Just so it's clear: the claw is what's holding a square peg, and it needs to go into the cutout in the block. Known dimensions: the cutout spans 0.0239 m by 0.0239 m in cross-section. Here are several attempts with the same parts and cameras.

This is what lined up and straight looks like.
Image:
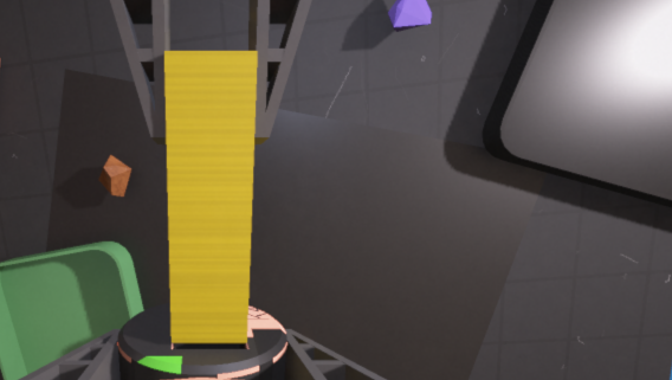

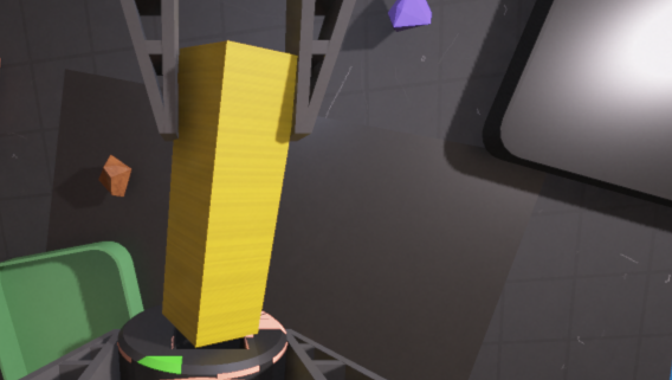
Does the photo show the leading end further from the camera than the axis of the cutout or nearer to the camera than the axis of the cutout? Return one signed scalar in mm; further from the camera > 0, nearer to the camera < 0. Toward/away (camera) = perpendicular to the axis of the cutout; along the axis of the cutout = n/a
0.0

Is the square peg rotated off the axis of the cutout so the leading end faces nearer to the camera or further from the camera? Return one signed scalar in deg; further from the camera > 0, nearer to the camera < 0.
4.3

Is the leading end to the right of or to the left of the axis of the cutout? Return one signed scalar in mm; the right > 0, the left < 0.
0.0
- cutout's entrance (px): x=208, y=332
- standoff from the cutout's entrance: 3.4 mm

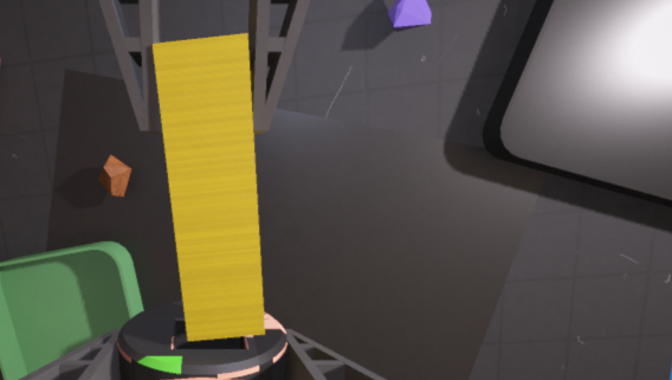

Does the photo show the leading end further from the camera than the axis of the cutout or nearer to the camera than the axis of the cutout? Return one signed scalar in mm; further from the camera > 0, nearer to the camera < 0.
-2.1

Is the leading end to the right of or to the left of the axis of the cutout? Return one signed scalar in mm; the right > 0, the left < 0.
5.2
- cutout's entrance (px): x=208, y=332
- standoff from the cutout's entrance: 4.6 mm
